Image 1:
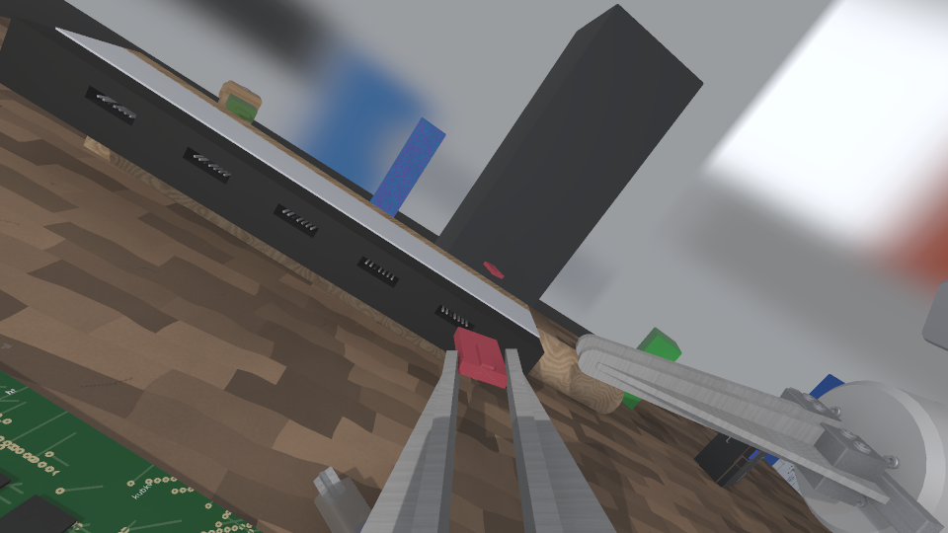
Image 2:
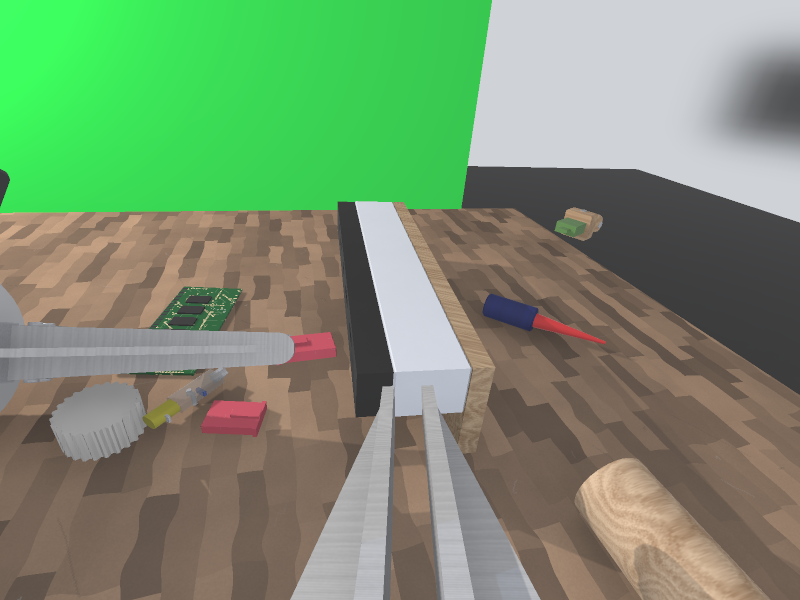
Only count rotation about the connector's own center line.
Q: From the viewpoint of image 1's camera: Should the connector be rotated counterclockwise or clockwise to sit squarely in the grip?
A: counterclockwise
